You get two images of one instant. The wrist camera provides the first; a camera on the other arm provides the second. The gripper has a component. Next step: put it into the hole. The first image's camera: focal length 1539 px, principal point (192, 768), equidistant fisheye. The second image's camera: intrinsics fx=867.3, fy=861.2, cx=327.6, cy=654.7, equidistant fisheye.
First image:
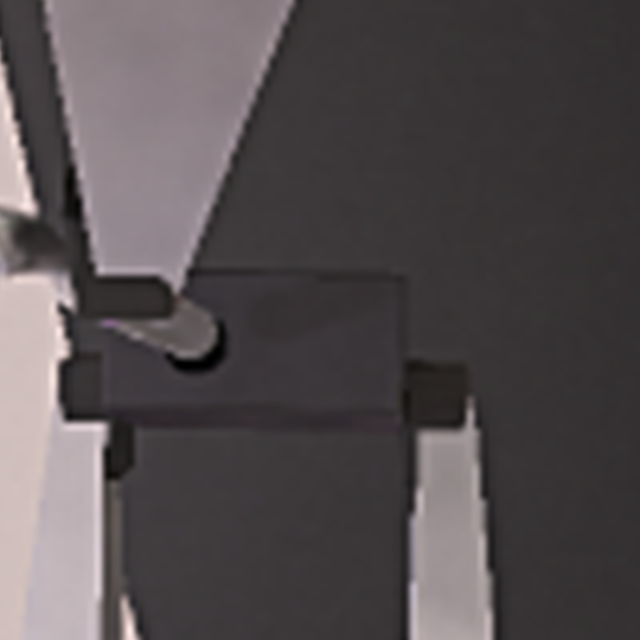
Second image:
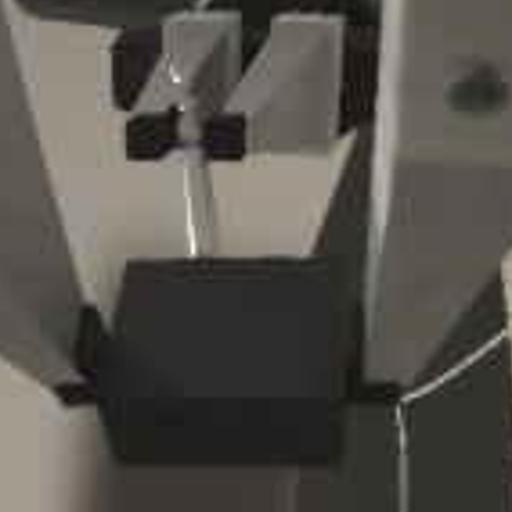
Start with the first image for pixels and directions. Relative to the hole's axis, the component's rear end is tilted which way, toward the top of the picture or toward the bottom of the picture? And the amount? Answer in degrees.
1° up
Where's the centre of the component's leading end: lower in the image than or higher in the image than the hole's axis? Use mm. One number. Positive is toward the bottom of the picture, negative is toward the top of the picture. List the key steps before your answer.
Leading end at (192, 333), hole at (196, 343)
Gap along the axis ≈ 6.1 mm
Pushed straight in, it lands at (198, 340)
Its miss has a component of 3.0 px toward the top of the picture
Scale that way ≈ 8.8 px/mm
Offset = 3.0 / 8.8 = 0.3 mm
Final answer: -0.3
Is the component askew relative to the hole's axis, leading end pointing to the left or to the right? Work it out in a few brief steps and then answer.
Leading end at (192, 333)
50 mm back along its center line: (6, 242)
If it were straight, that would be at (116, 244)
The difference has a component of 112.6 px to the left
At about 12.86 px/mm, that's 112.6 / 12.86 = 8.8 mm
Its rear end leans asin(8.8 / 50) = 10° that way, so its leading end points to the right
Final answer: right
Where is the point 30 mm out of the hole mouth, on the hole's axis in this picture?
(159, 302)
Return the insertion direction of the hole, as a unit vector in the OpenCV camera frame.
[0.11, -0.14, 0.98]
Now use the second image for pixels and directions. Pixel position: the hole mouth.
(199, 289)
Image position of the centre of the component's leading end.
(205, 266)
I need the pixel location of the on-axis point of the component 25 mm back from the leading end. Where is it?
(196, 184)
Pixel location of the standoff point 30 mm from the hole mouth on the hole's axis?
(217, 183)
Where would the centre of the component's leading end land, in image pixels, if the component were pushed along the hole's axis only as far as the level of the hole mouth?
(201, 290)
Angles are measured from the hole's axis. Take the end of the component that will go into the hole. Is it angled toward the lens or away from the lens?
Toward the lens
